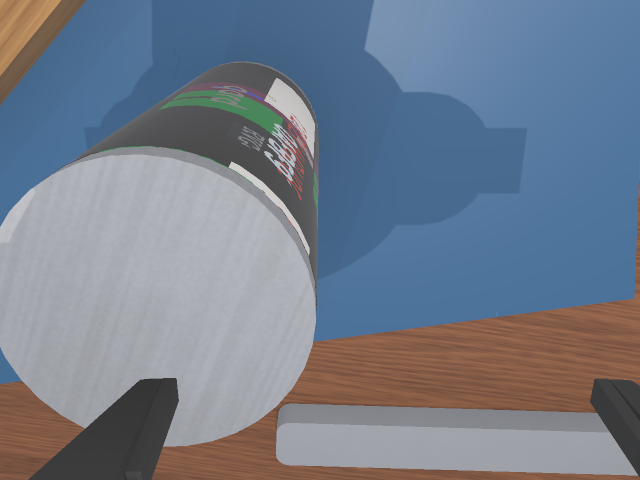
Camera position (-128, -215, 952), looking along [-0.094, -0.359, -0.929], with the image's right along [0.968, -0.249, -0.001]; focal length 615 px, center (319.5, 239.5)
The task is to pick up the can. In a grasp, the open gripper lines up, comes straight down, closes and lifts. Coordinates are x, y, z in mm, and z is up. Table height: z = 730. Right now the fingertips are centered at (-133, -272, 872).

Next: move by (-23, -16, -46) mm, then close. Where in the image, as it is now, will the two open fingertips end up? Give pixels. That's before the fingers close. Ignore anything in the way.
(148, 348) and (419, 348)

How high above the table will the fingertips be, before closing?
96 mm

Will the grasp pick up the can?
No
